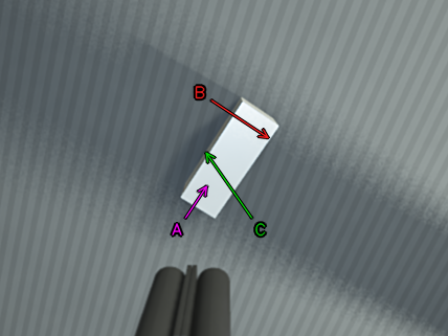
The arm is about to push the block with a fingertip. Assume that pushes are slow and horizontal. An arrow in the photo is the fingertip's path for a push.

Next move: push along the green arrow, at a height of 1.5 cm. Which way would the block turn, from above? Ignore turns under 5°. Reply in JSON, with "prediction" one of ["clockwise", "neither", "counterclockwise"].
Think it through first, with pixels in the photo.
The push goes from [251, 217] to [206, 153].
In the photo, it goes mostly up.
The center of mass is at [228, 156].
The push's line passes left of the center of mass.
Pushing up, left of the center of mass, turns it clockwise.
Answer: {"prediction": "clockwise"}
